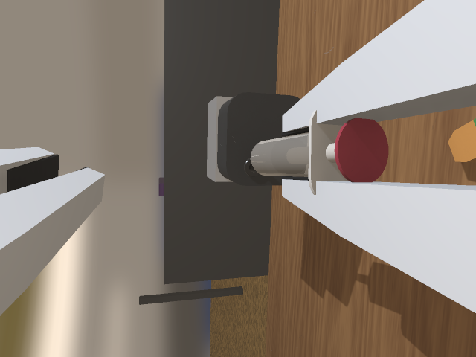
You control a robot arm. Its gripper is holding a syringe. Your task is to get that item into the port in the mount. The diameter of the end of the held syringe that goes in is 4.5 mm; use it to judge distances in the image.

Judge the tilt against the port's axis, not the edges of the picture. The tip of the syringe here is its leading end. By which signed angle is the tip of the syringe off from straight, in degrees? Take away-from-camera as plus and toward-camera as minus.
-7.6°
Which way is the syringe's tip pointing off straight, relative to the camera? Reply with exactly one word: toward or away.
toward
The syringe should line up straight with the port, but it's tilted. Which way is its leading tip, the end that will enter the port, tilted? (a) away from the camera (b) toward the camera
b
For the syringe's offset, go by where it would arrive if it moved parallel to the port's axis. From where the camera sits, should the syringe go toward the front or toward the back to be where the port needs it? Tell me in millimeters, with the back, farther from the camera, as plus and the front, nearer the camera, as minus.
+2 mm
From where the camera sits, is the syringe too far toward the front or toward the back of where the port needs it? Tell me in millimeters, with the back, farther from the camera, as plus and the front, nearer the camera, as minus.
-2 mm
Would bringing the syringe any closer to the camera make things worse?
Yes
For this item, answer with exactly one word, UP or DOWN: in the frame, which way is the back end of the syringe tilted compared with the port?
UP
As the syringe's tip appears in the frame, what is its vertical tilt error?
Tip tilted down
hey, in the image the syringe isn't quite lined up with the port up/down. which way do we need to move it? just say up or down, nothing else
down
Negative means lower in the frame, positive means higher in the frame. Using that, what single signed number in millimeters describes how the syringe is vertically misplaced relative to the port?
+5 mm
